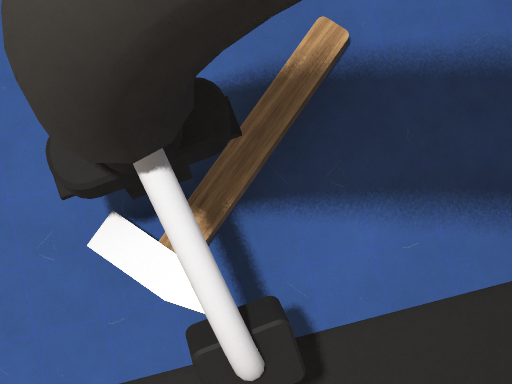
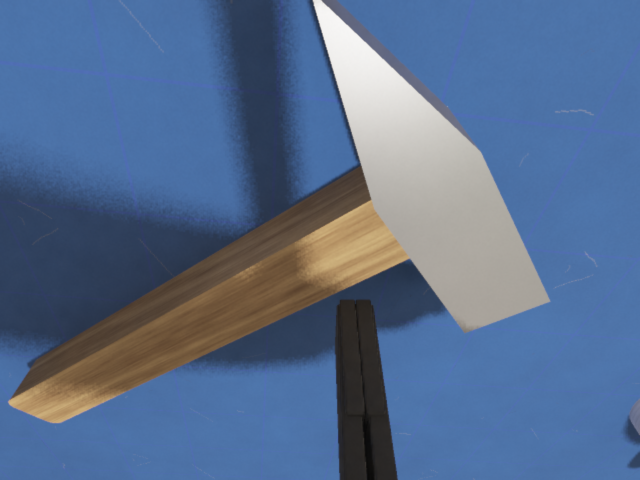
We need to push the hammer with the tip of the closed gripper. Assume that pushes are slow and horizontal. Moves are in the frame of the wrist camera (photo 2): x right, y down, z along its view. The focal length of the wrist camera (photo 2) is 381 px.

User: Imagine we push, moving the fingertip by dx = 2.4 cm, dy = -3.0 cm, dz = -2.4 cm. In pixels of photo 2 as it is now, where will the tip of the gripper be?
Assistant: [451, 231]

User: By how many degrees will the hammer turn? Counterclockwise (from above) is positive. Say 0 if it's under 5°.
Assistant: 13

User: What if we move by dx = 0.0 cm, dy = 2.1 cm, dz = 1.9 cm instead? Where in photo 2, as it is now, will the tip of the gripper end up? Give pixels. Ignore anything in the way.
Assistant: [348, 367]

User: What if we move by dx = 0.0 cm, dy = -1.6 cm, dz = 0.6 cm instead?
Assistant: [351, 272]
